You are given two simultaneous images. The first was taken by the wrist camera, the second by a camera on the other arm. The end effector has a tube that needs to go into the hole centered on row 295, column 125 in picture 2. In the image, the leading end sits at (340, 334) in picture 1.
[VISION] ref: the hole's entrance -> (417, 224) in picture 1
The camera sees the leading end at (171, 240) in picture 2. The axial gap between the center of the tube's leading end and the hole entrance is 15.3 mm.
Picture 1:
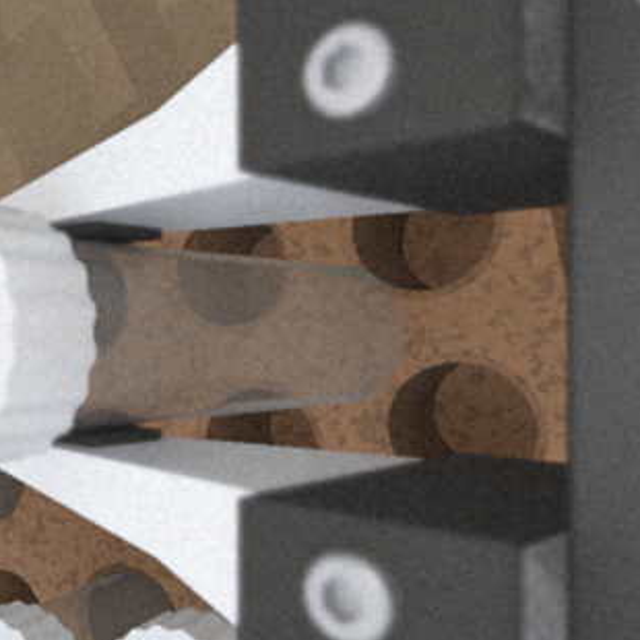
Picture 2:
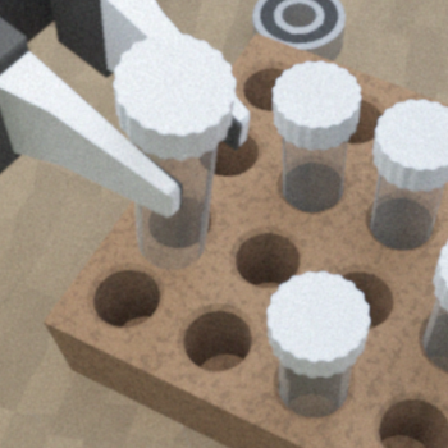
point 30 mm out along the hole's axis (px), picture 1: (354, 203)
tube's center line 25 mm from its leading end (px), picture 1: (234, 334)
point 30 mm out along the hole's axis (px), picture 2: (104, 237)
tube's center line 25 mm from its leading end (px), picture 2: (172, 196)
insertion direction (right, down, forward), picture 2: [0.00, 0.44, 0.90]
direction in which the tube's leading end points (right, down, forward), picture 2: [-0.15, 0.31, 0.94]
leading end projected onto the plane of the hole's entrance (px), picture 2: (178, 269)
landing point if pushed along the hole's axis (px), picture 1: (372, 333)

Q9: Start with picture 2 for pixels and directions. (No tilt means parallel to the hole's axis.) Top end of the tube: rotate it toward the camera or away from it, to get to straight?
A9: Away

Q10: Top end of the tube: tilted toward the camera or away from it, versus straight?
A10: Toward

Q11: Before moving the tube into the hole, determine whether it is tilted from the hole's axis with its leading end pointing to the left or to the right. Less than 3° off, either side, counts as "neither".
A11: left

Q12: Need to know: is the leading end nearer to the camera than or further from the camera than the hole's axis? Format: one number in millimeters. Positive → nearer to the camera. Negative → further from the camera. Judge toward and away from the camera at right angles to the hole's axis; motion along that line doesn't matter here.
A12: -4
